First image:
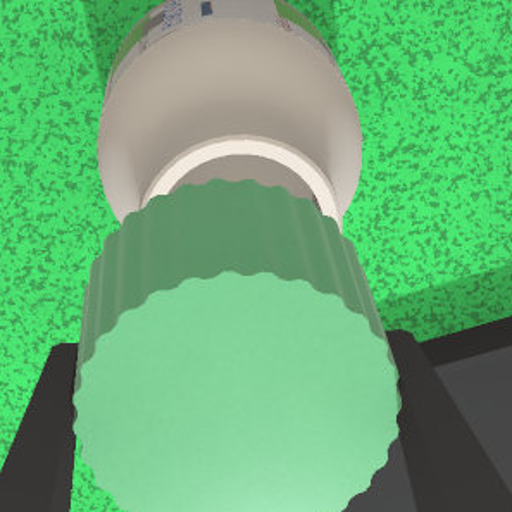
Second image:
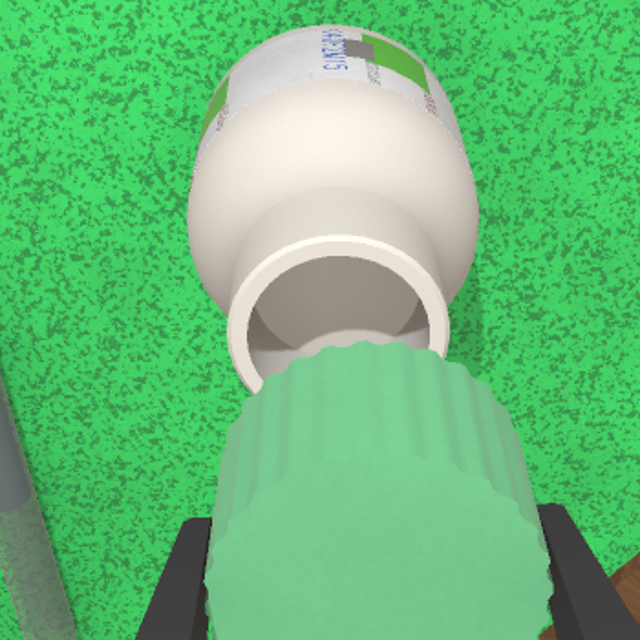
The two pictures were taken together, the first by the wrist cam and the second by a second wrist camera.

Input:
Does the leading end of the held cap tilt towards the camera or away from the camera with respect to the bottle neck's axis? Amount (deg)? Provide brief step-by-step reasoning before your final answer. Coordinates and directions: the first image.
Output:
If it were straight, the held cap would be seen about 27° from end-on
It's seen about 30° from end-on
Its rear end leans 30 - 27 = 3° away from the camera, so its leading end points towards the camera
Answer: Towards, 3°
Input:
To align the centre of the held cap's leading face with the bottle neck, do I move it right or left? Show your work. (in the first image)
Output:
Leading end at (225, 307), bottle neck at (240, 233)
Gap along the axis ≈ 33.9 mm
Pushed straight on, it lands at (218, 220)
Its miss has a component of 20.3 px left
Scale that way ≈ 5.68 px/mm
Offset = 20.3 / 5.68 = 3.6 mm
Answer: Right
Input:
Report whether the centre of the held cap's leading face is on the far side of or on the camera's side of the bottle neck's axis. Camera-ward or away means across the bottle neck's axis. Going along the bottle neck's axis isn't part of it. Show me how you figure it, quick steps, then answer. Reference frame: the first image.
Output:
The first image: leading end at (225, 307), bottle neck at (240, 233)
The second image: leading end at (371, 474), bottle neck at (338, 338)
Let g be the gap along the axis, d the offset away from the first image's camera, and s the offset to the right in the first image
s ≈ -3.6 mm
In the first image it looks 10.7 mm out along the axis: 0.4 g + 0.92 d + 0.02 s = 10.7
In the second image it looks 19.4 mm out along the axis: 0.5 g - 0.86 d + 0.05 s = 19.4
Solving: g = 33.9 mm, d = -3.0 mm
Answer: Camera's side
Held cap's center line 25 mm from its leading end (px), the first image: (236, 404)
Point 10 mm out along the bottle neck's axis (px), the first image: (243, 256)
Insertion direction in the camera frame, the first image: [-0.02, -0.38, 0.93]
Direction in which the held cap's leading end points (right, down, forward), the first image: [-0.03, -0.43, 0.90]
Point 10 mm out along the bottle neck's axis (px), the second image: (340, 370)
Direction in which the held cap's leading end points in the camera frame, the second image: [-0.01, -0.48, 0.88]
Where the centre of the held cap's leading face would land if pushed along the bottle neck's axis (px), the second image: (362, 351)
